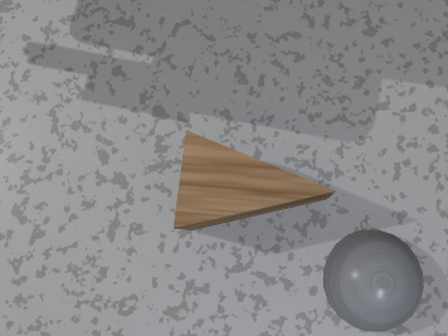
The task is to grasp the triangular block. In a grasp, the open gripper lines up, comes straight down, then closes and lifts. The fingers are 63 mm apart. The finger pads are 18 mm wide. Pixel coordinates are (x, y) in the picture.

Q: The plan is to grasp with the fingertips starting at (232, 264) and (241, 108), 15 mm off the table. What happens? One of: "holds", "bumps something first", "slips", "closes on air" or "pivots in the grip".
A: holds
